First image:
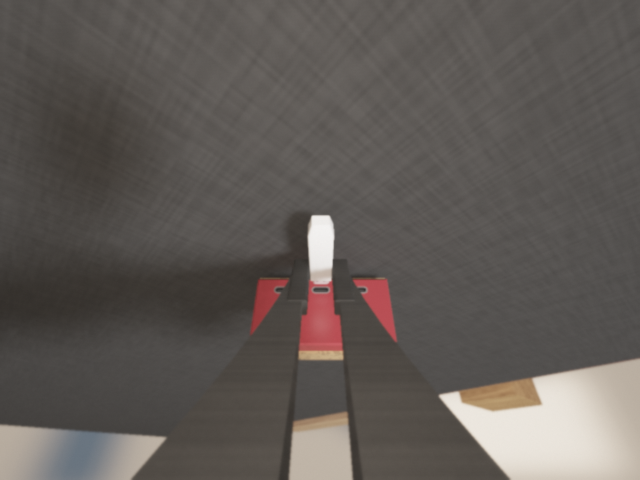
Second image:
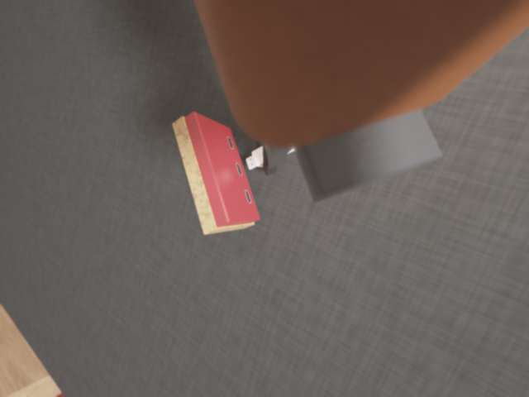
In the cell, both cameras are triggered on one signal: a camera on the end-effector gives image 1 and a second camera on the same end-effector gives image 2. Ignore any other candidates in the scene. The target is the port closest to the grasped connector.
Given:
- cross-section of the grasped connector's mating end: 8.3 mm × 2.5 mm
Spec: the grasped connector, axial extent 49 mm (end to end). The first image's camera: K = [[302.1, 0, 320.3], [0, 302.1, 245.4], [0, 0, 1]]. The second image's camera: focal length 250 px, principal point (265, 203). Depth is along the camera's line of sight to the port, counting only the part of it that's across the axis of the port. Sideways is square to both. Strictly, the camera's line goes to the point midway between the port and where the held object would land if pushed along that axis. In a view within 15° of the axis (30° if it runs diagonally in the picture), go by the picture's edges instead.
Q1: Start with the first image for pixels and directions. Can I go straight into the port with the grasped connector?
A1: Yes. It's lined up and straight, so push it straight in.

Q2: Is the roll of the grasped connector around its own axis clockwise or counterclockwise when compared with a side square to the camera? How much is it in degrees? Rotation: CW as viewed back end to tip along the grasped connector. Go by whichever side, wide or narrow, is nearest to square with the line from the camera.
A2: 0°

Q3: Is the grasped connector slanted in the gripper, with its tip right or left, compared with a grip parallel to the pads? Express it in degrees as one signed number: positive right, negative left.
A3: 0

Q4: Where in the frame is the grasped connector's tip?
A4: (320, 282)

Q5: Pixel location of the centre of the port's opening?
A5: (320, 289)

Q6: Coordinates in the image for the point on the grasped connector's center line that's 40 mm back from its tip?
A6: (320, 234)

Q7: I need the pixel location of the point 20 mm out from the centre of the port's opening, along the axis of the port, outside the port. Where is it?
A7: (320, 270)

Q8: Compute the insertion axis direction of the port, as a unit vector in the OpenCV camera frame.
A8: [0.00, 0.61, 0.79]

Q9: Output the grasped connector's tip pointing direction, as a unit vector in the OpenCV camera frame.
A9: [0.00, 0.61, 0.80]

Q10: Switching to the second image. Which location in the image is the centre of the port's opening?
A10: (239, 169)

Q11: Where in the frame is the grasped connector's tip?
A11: (248, 164)

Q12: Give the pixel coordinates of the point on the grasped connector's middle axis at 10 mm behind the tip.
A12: (260, 158)

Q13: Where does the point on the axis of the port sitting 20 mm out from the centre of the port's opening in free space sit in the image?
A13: (262, 156)

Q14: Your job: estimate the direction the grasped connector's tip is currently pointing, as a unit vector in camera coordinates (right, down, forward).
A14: [-0.82, 0.36, 0.44]

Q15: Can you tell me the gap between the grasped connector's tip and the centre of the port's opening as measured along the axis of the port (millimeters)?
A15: 8 mm

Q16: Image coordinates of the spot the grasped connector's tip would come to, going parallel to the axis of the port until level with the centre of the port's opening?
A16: (239, 169)

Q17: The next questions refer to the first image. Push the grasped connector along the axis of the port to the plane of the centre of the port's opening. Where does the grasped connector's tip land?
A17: (320, 289)
